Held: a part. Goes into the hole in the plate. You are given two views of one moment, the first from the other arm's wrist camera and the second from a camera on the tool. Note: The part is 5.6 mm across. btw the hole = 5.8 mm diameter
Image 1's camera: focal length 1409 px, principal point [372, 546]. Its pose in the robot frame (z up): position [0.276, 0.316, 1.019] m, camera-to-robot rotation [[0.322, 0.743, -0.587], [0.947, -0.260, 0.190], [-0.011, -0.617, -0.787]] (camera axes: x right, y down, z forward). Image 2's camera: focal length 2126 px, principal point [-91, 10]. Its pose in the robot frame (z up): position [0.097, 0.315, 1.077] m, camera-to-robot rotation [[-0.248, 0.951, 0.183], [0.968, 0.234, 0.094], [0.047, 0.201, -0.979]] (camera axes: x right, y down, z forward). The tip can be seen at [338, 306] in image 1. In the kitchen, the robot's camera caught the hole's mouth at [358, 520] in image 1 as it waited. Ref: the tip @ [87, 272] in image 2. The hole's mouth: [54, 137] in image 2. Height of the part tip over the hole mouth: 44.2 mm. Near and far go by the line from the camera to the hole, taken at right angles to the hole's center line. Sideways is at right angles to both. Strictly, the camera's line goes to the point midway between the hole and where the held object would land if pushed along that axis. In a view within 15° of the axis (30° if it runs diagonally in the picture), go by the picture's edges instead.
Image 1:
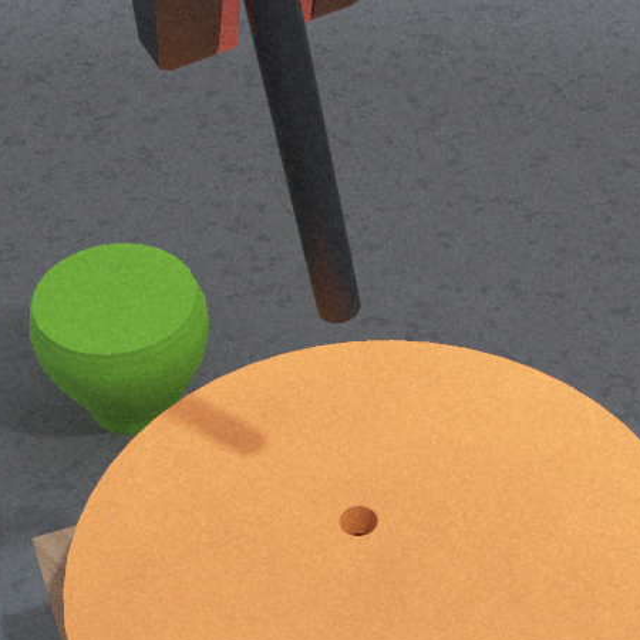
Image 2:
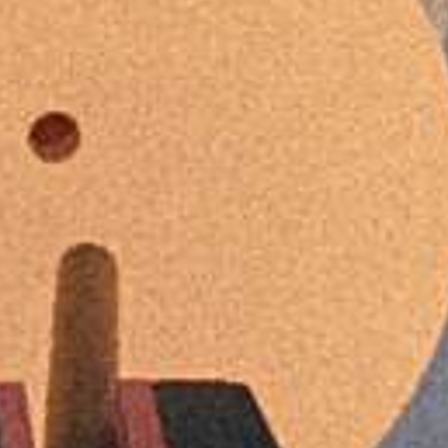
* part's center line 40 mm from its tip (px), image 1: [279, 33]
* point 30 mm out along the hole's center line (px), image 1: [353, 378]
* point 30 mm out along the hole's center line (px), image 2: [90, 219]
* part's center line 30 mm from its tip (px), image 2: [83, 398]
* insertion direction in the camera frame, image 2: [-0.05, -0.20, 0.98]
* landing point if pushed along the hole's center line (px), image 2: [34, 141]
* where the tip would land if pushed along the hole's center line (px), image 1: [347, 528]

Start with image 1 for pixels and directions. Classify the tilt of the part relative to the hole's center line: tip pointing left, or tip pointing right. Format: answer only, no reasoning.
right

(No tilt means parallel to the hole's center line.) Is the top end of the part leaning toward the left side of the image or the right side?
Left side

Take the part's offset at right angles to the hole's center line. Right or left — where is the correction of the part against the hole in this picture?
Right

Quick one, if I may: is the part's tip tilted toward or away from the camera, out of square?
Away

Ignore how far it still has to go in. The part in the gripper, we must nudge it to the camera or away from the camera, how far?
Away from the camera, 1.5 mm.

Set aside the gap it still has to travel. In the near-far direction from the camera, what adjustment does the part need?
Move it farther from the camera.

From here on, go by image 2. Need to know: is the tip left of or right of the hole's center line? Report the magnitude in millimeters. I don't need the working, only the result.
left, 2.2 mm
